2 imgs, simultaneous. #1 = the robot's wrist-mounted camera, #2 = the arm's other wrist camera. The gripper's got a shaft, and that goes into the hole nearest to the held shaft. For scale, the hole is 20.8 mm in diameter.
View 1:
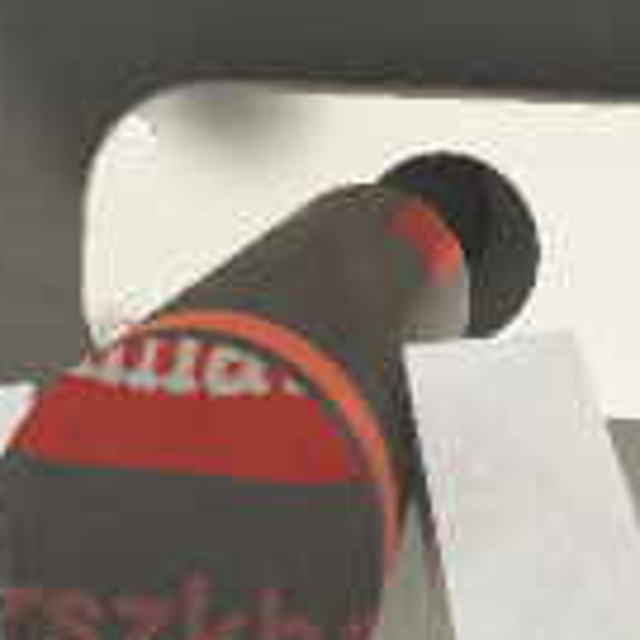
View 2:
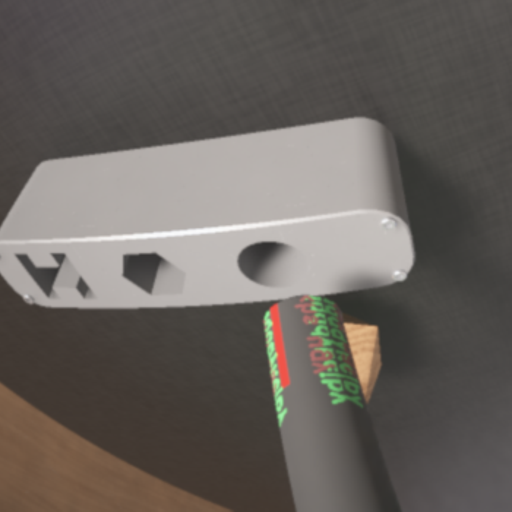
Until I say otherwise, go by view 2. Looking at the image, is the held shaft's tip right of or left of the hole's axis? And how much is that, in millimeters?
Right, 8 mm
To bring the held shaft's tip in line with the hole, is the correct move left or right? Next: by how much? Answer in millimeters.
Left, 8 mm
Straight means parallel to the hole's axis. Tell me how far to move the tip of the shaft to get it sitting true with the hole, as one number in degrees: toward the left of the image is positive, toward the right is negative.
-9°
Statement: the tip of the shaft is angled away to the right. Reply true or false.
false
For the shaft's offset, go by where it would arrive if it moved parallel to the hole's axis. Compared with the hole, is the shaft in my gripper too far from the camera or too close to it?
It's too close to the camera.
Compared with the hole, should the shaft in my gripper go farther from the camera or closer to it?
It should go farther from the camera.
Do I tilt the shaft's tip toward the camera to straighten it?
Yes.
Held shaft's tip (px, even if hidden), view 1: [370, 284]
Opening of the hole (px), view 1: [444, 248]
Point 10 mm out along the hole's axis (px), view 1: [454, 260]
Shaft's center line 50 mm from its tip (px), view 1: [286, 400]
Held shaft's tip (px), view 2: [302, 314]
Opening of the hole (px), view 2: [273, 265]
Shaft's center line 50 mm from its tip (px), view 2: [345, 498]
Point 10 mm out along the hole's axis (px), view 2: [271, 293]
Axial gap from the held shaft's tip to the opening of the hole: 19 mm
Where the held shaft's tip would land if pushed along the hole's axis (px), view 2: [303, 258]
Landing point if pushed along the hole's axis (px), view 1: [360, 259]
